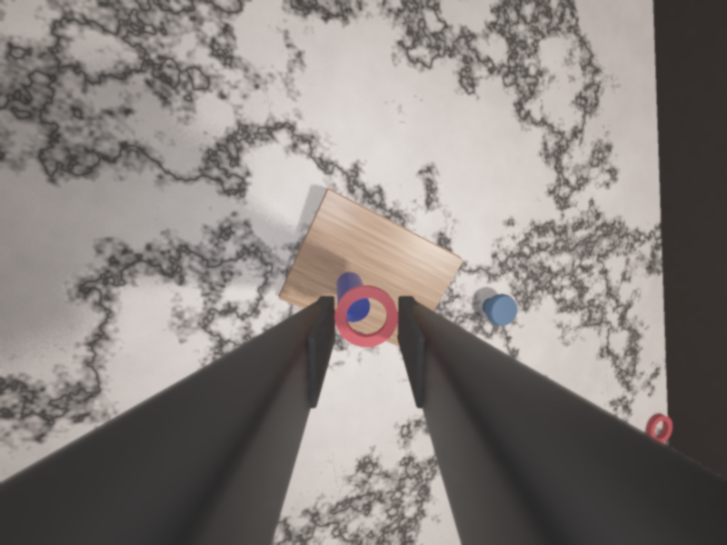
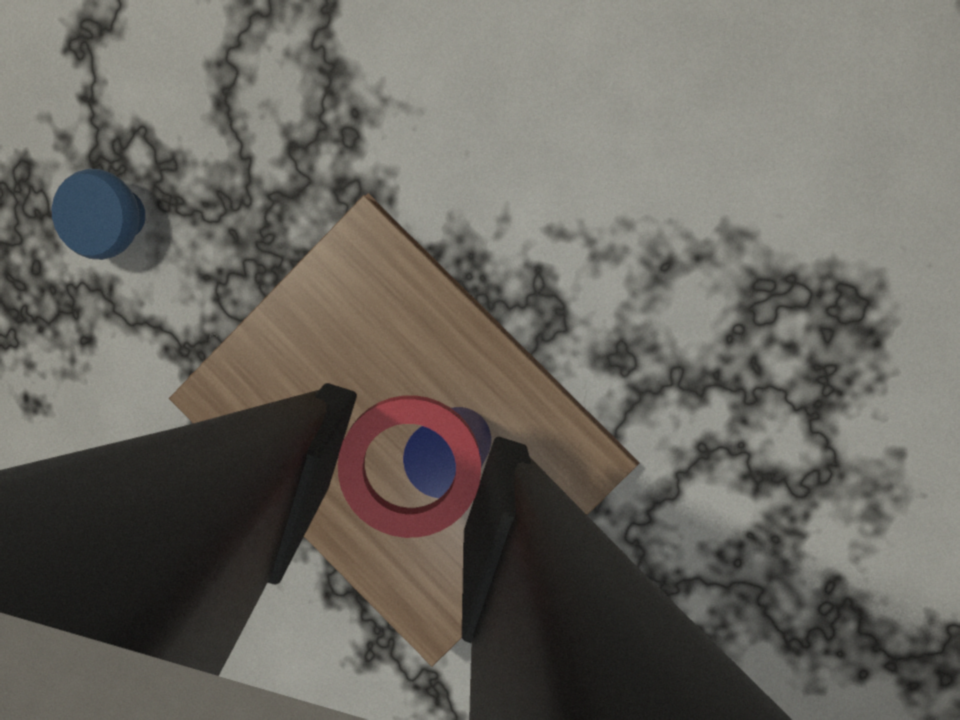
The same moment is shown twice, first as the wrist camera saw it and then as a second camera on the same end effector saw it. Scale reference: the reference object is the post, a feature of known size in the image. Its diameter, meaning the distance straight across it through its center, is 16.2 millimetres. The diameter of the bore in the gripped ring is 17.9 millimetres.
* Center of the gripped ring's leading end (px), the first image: (366, 314)
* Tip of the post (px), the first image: (353, 307)
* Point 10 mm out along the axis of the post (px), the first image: (355, 316)
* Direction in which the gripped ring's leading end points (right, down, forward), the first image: [0.00, -0.16, 0.99]
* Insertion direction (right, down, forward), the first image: [-0.12, -0.26, 0.96]
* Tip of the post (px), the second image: (441, 459)
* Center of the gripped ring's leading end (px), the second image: (410, 463)
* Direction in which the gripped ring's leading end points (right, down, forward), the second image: [-0.01, -0.16, 0.99]
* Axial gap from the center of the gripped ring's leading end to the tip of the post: 10.8 mm
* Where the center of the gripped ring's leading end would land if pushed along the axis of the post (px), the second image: (418, 455)
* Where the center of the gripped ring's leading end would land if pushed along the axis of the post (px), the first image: (363, 305)

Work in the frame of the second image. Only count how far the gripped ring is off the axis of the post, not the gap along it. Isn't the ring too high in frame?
Yes

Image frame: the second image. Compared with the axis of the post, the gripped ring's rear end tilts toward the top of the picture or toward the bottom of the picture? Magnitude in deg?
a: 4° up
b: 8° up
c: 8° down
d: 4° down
c

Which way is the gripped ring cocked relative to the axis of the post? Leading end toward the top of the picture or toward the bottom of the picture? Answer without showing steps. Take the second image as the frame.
Up

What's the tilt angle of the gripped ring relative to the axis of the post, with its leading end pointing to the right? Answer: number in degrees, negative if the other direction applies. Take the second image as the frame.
-5

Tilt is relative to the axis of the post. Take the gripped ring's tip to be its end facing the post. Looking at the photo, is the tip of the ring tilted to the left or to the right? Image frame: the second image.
To the left.

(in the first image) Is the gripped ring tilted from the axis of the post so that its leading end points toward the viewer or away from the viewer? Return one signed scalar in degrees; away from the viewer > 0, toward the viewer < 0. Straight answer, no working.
+7

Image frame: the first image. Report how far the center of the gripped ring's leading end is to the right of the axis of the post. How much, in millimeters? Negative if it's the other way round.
+4.8

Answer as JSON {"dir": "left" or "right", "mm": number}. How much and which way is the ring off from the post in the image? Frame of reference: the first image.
{"dir": "right", "mm": 4.8}

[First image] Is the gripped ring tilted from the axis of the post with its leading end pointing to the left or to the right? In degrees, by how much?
Right, 6°
